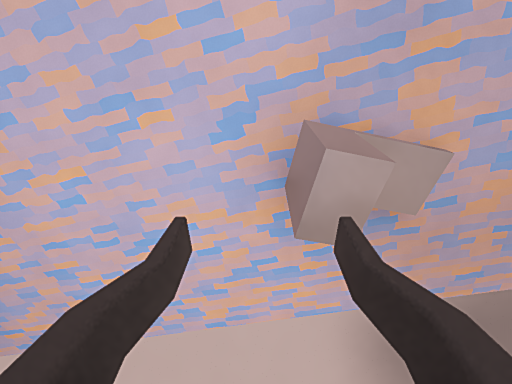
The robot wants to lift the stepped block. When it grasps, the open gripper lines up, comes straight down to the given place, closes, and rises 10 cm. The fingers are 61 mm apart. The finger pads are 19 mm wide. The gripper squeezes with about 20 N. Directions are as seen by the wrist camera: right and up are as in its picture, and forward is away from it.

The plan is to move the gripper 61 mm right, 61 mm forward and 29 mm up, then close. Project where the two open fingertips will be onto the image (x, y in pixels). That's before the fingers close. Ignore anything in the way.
[304, 175] and [396, 175]

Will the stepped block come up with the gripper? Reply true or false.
false
